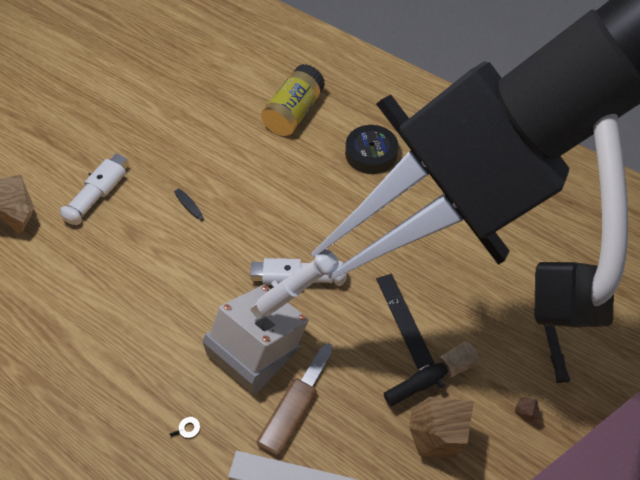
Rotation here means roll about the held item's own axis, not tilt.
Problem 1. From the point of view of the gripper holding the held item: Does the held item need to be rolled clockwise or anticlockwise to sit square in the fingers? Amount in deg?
0°
